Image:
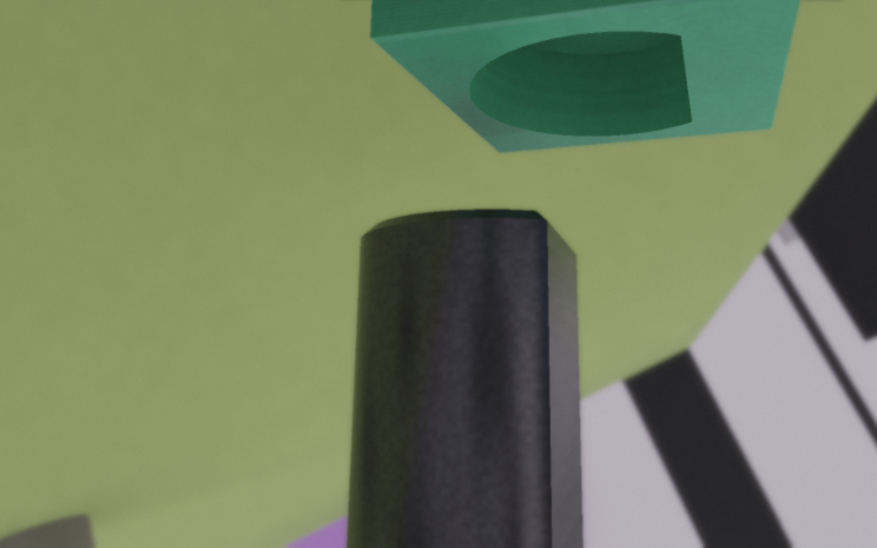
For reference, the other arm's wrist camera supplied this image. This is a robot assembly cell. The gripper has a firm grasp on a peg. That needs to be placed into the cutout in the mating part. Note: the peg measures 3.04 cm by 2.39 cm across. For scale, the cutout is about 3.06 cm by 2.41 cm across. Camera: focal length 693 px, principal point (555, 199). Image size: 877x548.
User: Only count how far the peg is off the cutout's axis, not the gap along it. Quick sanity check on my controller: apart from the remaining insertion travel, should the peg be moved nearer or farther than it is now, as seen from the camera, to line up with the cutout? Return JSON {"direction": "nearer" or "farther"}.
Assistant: {"direction": "nearer"}

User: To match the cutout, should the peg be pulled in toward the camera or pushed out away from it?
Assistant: Pulled in

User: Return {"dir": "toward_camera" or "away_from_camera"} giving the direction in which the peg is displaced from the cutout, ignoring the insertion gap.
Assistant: {"dir": "away_from_camera"}

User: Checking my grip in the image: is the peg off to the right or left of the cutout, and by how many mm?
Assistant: Left, 13.6 mm
